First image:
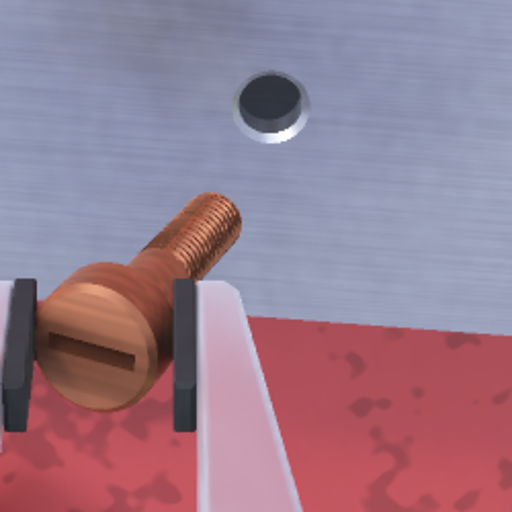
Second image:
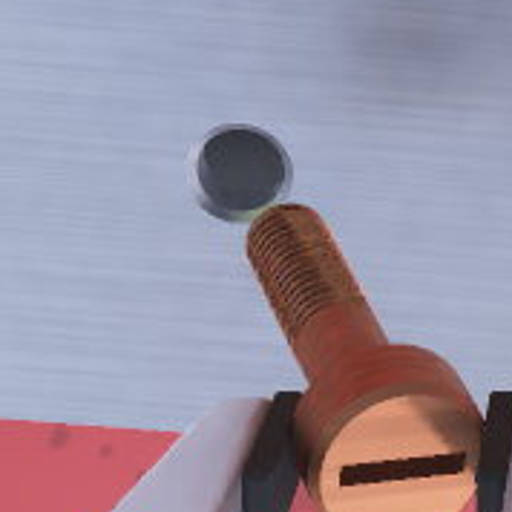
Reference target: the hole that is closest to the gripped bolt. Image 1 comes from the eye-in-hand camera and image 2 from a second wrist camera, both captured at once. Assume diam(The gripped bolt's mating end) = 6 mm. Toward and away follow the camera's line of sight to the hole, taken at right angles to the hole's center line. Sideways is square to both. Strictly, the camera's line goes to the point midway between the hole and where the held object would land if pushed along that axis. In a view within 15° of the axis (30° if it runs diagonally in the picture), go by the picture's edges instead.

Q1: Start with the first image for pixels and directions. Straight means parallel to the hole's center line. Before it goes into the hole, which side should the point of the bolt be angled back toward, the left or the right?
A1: It should be angled back toward the left.

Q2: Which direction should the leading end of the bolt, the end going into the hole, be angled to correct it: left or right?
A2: left

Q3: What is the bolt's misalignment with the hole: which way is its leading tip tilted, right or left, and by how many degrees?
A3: Right, 20 degrees

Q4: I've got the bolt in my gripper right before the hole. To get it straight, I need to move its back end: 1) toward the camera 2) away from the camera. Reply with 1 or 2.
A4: 2

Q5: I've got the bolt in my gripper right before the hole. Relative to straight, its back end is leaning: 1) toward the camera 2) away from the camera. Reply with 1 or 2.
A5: 1

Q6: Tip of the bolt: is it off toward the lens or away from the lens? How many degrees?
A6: Away from the lens, 8°

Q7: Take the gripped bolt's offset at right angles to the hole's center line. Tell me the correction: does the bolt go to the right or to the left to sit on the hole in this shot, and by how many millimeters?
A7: To the right, 7 millimeters

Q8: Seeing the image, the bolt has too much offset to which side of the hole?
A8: The left

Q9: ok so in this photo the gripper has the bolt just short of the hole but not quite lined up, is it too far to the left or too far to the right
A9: too far to the left

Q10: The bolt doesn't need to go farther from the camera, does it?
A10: No, it doesn't.
